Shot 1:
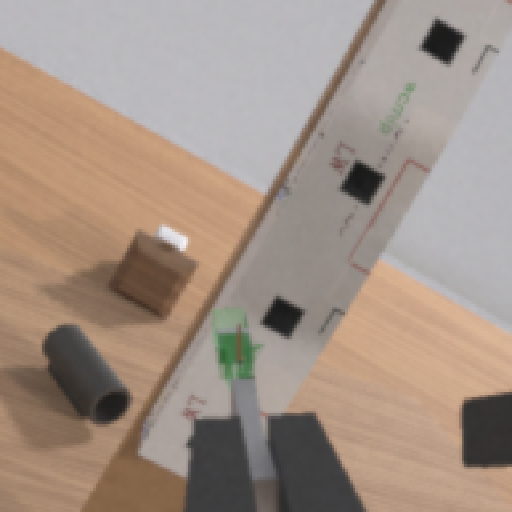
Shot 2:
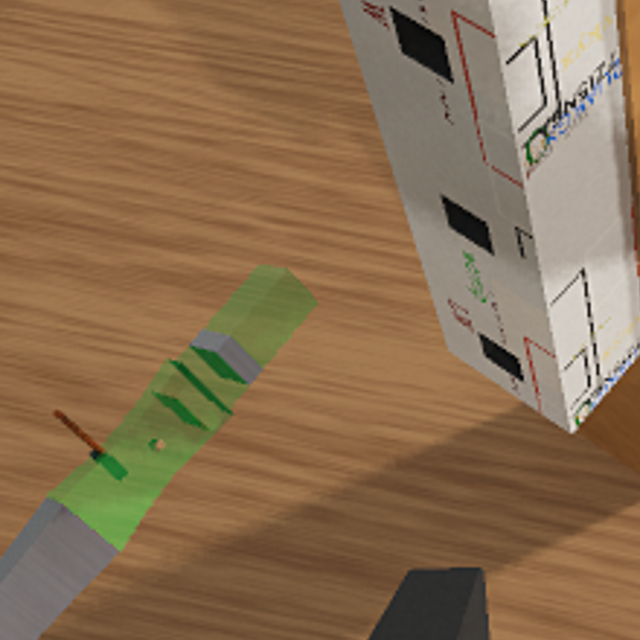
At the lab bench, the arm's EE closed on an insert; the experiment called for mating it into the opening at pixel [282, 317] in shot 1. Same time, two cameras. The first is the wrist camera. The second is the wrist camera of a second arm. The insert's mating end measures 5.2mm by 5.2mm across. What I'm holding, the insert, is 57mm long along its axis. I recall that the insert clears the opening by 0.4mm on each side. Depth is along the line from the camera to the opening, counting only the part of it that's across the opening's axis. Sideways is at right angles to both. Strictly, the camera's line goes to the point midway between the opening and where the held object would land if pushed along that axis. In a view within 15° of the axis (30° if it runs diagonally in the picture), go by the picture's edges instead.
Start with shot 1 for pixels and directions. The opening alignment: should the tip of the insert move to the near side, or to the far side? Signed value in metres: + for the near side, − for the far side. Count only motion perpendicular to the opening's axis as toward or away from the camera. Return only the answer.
-0.0048

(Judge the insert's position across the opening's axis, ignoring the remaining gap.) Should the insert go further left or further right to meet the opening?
right

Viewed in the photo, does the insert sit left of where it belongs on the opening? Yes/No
Yes

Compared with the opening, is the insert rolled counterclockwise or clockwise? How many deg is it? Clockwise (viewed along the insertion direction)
Counterclockwise, 30°

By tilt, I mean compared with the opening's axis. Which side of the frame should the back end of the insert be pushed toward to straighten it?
Left

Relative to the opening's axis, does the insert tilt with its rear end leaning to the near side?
No

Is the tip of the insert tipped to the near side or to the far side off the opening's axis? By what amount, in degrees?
Near side, 3°
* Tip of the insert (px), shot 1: (228, 322)
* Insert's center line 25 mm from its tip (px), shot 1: (240, 387)
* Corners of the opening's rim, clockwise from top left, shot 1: (276, 296), (304, 311), (288, 338), (260, 323)
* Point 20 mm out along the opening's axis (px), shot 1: (286, 357)
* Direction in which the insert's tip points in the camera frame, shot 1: [0.00, -0.25, 0.97]
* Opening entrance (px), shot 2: (467, 225)
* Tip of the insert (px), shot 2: (289, 282)
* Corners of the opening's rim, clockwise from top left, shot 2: (441, 195), (485, 223), (493, 254), (450, 227)
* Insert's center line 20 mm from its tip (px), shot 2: (156, 439)
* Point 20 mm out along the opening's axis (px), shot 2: (332, 364)
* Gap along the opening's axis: 0.0154 m
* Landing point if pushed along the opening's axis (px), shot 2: (393, 181)
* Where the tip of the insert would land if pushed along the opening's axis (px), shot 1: (229, 294)
